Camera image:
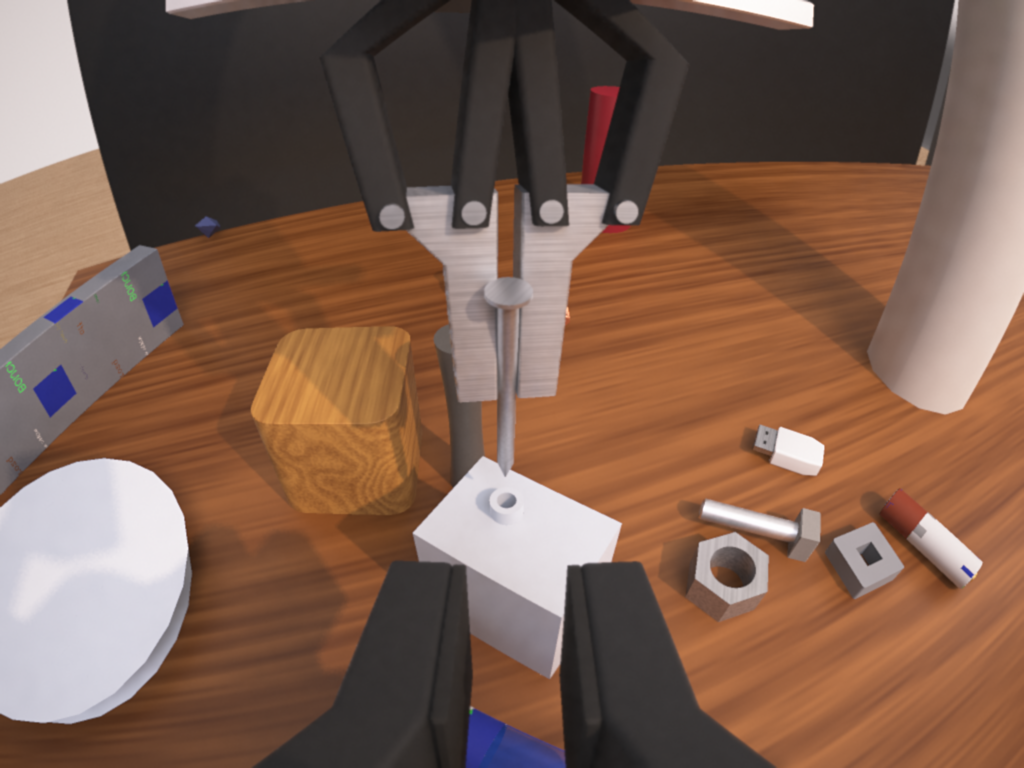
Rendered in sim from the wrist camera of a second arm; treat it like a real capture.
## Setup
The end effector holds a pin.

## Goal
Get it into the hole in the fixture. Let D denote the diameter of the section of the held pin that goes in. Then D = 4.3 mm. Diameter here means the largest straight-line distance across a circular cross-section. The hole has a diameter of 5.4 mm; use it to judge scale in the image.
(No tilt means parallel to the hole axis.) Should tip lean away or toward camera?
toward

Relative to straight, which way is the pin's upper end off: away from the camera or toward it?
Its upper end is off toward the camera.

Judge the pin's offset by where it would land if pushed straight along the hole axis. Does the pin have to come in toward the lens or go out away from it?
in

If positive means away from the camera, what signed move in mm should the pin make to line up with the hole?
-3 mm
